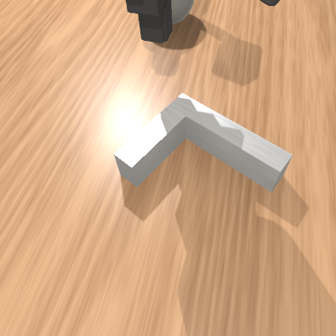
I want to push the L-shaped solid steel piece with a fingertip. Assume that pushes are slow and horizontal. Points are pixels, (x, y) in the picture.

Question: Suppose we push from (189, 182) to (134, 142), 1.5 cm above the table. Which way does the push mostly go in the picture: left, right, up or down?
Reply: left

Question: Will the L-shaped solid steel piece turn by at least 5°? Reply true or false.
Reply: true
